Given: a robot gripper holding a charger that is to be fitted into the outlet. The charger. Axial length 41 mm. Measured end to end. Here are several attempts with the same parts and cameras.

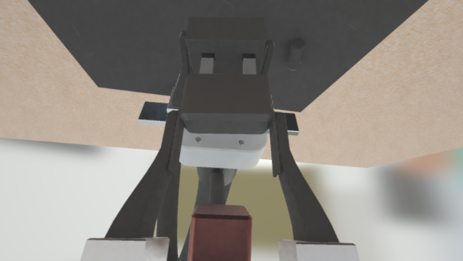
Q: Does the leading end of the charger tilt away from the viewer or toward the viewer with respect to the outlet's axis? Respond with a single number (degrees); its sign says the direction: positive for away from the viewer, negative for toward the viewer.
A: 0
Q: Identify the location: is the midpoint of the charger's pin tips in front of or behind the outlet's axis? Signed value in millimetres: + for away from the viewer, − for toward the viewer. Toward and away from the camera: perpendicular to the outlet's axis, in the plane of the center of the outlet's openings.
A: 0.0
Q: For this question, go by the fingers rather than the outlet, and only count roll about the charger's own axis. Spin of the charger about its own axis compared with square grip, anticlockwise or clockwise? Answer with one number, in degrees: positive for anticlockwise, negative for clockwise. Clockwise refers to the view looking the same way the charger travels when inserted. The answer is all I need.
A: 0
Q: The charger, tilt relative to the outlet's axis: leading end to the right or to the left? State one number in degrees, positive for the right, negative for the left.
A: 0
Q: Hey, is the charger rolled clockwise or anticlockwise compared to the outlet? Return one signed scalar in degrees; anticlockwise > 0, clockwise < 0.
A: 0
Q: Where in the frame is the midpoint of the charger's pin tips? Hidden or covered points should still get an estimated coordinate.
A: (228,60)
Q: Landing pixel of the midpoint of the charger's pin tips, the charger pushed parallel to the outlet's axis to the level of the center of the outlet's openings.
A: (228,57)

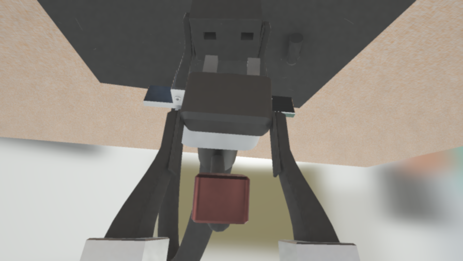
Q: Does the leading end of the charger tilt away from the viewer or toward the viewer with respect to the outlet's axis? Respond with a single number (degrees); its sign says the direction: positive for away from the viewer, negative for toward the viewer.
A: -2
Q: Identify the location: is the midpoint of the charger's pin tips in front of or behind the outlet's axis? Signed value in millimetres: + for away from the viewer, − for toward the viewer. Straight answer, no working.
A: -2.5
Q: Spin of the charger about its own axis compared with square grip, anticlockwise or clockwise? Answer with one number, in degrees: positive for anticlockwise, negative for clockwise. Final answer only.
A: 0
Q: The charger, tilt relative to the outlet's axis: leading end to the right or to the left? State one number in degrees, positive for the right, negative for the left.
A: 4
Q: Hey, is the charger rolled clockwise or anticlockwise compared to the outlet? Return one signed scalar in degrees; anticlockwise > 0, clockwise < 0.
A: 0
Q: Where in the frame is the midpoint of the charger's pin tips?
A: (232,58)
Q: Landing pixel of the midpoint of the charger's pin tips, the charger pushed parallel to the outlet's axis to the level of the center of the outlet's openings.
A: (233,32)

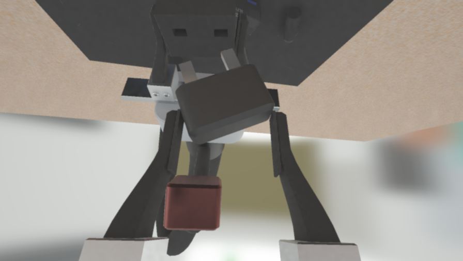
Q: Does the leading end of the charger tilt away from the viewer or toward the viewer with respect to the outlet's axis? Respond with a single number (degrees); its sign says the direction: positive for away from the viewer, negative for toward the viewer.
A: 5
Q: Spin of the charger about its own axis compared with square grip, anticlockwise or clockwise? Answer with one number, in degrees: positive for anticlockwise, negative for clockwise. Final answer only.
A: 0
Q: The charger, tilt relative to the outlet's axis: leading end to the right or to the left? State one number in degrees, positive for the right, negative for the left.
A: -21
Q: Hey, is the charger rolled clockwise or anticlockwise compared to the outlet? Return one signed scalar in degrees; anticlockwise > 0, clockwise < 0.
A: 0
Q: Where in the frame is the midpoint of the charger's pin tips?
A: (206,58)
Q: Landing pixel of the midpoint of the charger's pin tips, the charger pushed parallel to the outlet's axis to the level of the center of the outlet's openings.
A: (207,33)

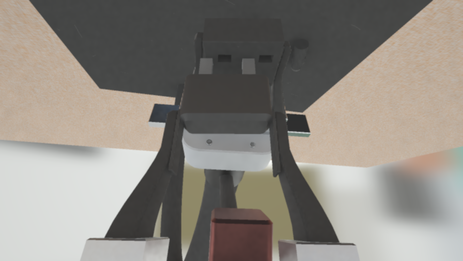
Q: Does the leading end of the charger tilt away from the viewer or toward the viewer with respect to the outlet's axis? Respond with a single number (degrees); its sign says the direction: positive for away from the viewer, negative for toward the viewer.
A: 0
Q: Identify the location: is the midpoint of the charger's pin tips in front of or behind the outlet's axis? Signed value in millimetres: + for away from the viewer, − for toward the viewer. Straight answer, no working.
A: 0.6
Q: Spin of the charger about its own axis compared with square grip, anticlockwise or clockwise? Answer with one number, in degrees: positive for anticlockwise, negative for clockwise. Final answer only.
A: 0
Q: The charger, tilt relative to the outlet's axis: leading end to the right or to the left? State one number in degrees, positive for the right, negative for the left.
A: 0
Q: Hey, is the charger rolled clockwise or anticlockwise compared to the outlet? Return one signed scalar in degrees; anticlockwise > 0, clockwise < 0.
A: 0
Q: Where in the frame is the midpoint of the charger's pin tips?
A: (227,60)
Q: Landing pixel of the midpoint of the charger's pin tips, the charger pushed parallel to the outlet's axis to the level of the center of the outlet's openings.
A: (227,59)
